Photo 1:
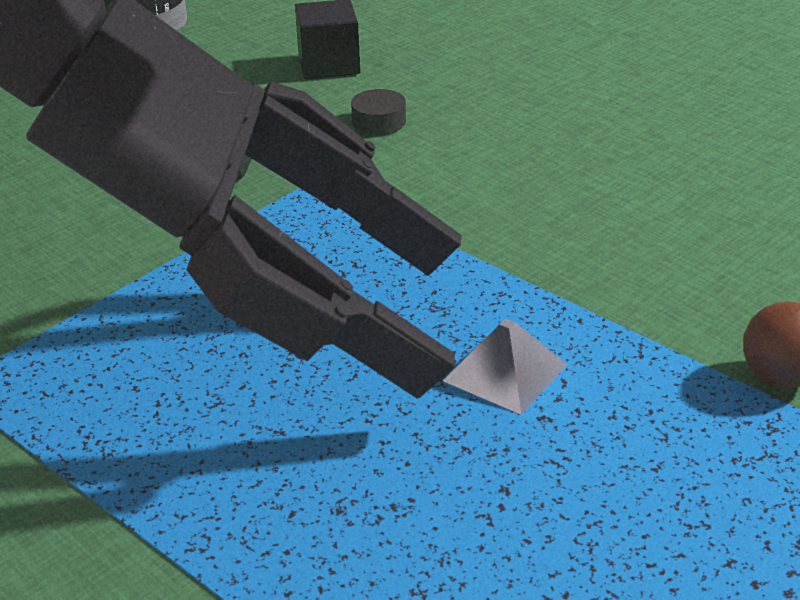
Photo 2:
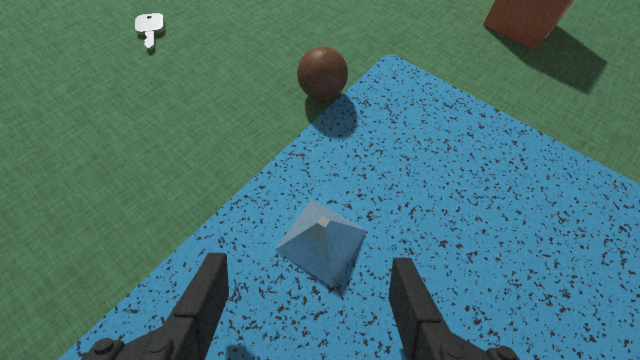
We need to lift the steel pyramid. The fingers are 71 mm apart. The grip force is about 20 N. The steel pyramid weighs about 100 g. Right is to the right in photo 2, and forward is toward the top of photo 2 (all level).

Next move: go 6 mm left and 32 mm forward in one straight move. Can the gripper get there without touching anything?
Yes.
